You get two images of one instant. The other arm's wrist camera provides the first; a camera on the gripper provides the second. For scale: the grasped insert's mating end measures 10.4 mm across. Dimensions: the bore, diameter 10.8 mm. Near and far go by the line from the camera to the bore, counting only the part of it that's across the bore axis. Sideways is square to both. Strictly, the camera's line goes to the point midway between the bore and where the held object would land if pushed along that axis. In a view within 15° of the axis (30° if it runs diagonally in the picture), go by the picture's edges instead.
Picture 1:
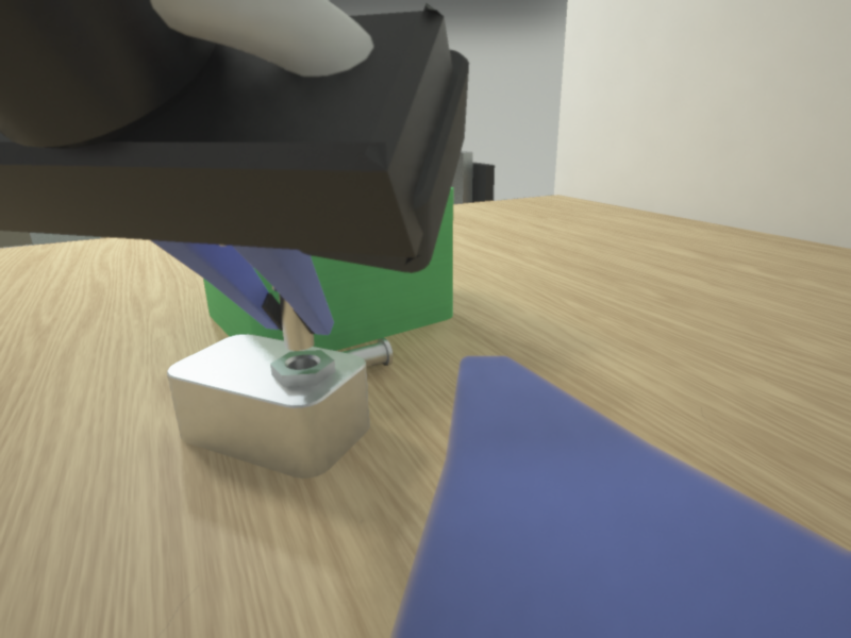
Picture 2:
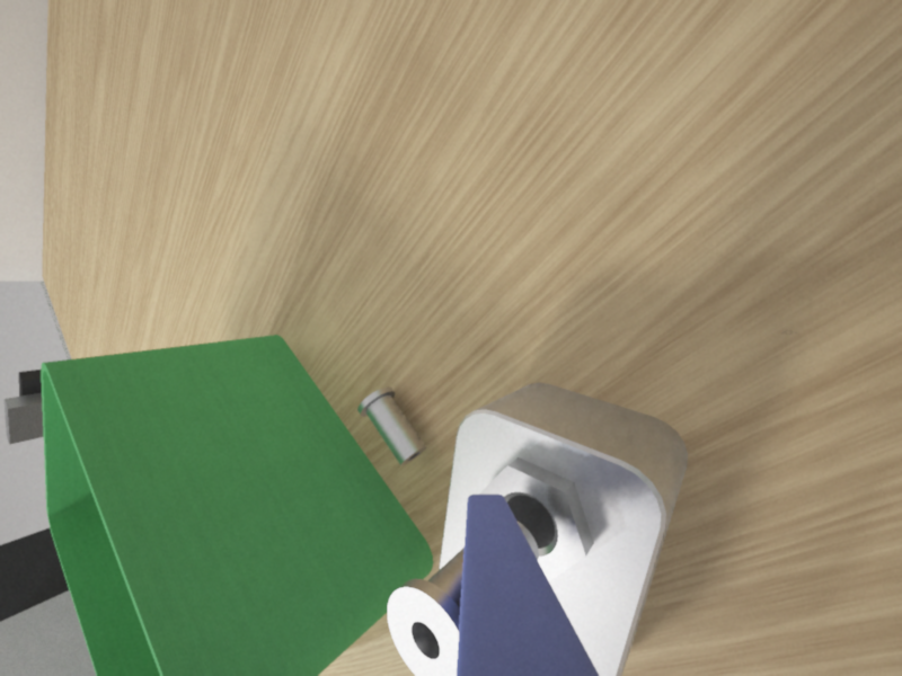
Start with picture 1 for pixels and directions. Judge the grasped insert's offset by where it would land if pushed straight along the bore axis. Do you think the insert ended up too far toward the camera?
Yes
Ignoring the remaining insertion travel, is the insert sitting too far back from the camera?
No.
